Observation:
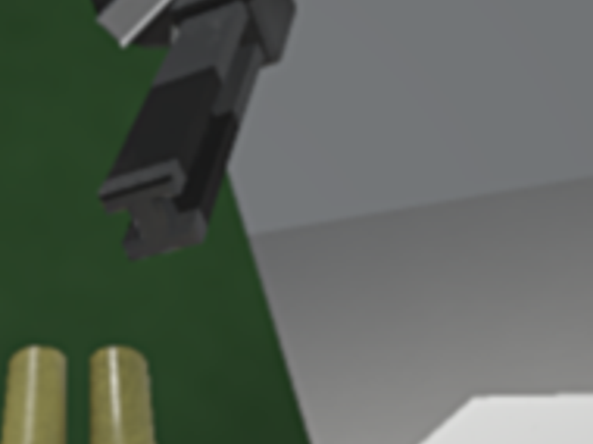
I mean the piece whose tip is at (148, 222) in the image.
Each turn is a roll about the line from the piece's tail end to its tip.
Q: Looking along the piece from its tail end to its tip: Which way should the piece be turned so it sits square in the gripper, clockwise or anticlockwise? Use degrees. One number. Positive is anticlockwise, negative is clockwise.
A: -22.9

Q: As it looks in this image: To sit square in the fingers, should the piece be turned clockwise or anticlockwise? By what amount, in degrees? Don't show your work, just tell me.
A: 22.9° anticlockwise

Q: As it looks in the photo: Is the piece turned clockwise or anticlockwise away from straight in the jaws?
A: clockwise
